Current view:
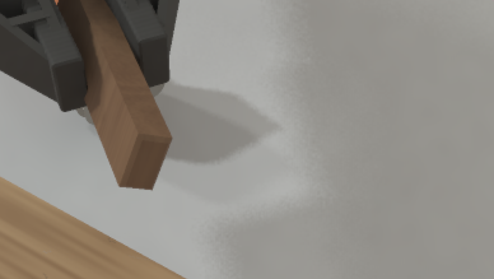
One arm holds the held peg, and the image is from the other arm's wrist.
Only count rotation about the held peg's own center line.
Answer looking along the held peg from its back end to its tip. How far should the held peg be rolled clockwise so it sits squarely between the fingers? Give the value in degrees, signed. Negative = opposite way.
27
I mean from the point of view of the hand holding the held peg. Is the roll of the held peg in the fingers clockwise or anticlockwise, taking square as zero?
anticlockwise
